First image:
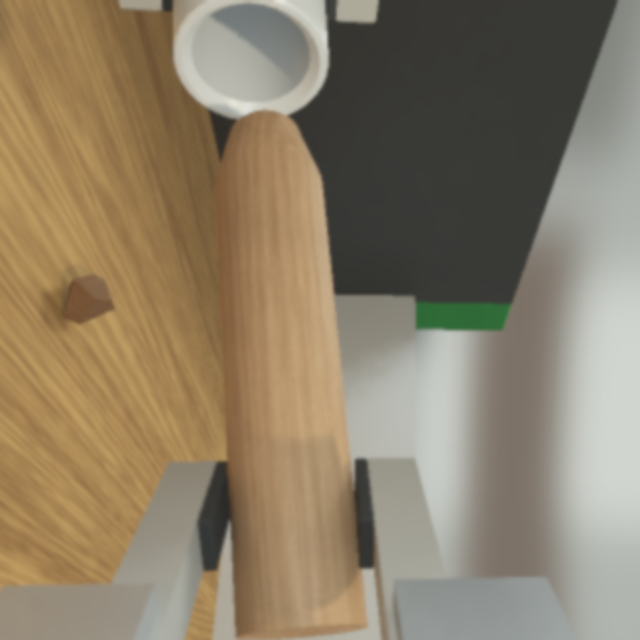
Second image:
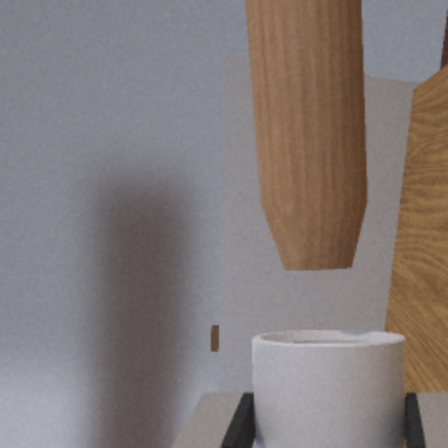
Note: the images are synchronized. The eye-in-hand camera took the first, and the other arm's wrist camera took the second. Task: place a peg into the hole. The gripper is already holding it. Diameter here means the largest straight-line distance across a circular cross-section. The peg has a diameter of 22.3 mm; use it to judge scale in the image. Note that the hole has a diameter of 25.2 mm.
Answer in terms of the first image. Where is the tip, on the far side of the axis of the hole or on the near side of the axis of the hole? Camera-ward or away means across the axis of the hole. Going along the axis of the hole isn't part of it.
Far side
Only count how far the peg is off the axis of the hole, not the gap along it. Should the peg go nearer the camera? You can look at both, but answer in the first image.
Yes
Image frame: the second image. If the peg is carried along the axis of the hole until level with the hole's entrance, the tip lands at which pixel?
(319, 334)
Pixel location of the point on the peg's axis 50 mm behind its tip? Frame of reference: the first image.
(280, 346)
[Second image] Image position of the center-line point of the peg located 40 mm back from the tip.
(306, 60)
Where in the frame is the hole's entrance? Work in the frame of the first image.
(251, 65)
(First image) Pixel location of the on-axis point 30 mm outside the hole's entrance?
(254, 187)
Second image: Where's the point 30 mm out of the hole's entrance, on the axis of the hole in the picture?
(327, 187)
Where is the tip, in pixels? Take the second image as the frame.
(318, 268)
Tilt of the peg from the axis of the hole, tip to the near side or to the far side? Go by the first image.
Far side
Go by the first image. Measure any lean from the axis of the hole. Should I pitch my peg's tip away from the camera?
No.
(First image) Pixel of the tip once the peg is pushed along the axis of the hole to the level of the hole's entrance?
(263, 82)
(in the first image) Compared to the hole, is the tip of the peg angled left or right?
Left.
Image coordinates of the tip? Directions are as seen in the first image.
(264, 137)
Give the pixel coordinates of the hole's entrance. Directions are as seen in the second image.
(329, 336)
